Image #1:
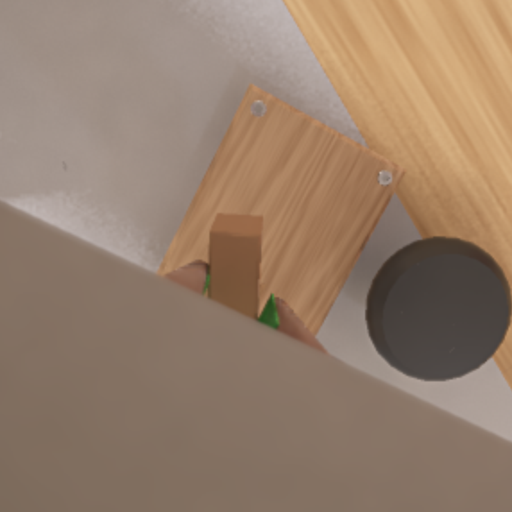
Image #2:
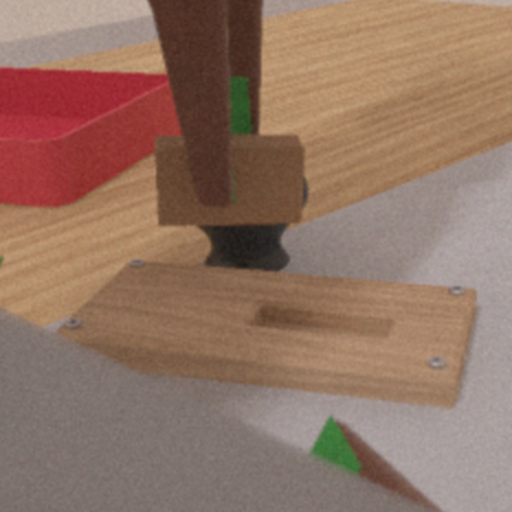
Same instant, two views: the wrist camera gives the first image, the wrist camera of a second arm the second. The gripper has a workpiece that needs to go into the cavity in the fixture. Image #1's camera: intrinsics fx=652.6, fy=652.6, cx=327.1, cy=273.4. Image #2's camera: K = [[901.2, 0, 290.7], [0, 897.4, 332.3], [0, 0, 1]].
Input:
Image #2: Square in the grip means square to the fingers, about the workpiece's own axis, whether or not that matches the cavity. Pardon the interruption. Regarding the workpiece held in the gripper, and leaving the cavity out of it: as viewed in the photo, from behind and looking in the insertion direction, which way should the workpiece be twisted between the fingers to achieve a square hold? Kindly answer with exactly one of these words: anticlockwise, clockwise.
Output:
clockwise
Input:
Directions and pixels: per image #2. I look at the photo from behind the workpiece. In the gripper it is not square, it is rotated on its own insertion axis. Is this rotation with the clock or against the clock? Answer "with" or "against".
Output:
against
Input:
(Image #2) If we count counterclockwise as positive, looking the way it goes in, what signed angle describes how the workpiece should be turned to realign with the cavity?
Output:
-24°
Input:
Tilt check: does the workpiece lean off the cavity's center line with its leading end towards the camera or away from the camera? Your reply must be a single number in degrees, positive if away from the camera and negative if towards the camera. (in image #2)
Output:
+1
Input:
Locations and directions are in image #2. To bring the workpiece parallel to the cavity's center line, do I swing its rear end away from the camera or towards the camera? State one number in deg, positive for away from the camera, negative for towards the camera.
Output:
+1
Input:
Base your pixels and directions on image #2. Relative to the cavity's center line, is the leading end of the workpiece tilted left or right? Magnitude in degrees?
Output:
Left, 4°
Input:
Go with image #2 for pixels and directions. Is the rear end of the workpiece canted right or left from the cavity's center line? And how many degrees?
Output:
Right, 4°
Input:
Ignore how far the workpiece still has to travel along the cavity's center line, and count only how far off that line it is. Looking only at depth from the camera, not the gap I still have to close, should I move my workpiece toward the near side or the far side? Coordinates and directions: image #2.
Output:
Toward the near side.
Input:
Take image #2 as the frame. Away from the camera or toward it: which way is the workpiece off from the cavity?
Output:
away
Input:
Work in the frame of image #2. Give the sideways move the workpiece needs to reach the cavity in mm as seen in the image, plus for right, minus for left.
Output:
+24.1 mm
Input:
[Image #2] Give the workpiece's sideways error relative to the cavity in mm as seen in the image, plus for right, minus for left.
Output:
-24.1 mm
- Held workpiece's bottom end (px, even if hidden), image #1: (237, 284)
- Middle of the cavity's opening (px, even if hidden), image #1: (213, 331)
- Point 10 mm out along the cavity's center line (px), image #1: (211, 341)
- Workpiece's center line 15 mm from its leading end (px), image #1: (233, 303)
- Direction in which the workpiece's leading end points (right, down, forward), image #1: [-0.07, -0.29, 0.95]
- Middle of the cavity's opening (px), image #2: (320, 319)
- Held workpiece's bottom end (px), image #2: (228, 217)
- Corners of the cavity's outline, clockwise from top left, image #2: (260, 302), (394, 315), (385, 337), (246, 323)
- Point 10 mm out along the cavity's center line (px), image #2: (319, 287)
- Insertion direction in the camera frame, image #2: [0.04, 0.88, 0.47]
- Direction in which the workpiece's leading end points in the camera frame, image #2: [-0.03, 0.87, 0.49]
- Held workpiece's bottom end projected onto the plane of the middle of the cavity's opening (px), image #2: (236, 316)
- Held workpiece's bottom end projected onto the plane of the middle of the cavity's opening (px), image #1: (239, 260)
